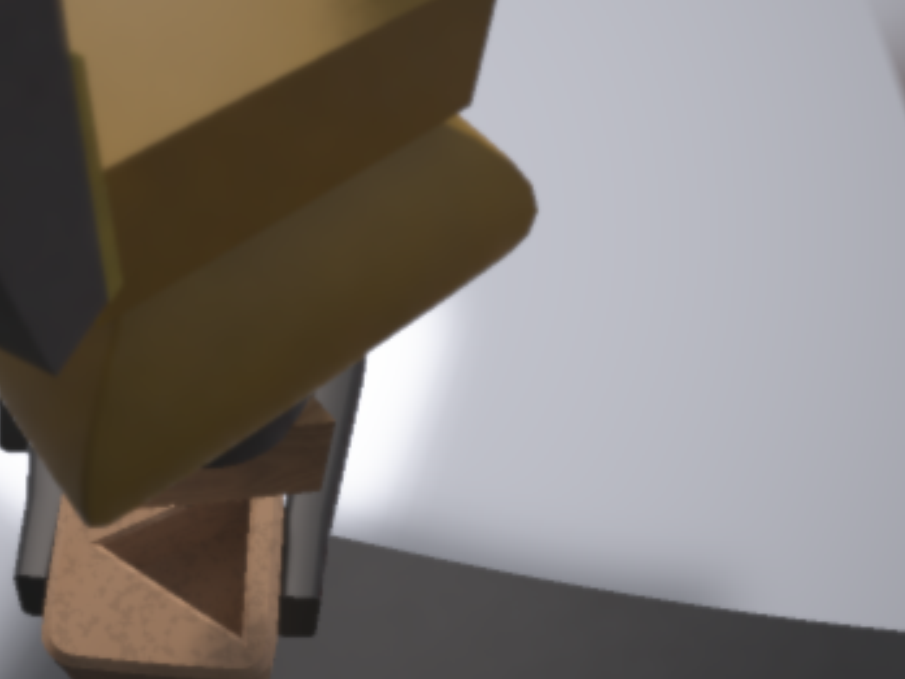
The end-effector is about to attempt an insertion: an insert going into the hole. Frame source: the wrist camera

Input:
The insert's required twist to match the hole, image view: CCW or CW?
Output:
CW
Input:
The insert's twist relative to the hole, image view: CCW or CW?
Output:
CCW
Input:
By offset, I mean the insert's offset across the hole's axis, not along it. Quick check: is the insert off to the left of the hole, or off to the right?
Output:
It's off to the right.
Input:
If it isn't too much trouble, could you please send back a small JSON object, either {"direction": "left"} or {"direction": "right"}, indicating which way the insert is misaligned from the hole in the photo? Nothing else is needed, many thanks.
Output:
{"direction": "right"}
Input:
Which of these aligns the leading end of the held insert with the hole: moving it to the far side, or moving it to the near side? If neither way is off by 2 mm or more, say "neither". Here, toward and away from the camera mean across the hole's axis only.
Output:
near side
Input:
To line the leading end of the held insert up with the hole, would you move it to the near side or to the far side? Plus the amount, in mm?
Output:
near side, 8.8 mm
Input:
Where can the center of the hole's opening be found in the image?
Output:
(197, 551)
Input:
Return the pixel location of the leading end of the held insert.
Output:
(219, 453)
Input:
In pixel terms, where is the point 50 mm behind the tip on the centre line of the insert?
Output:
(212, 282)
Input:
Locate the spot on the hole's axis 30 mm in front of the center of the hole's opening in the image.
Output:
(190, 492)
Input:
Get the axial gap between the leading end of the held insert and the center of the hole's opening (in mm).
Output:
23.9 mm
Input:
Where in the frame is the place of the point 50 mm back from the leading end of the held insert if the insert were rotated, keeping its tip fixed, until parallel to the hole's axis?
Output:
(212, 282)
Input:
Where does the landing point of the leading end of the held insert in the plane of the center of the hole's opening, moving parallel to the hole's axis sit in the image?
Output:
(221, 505)
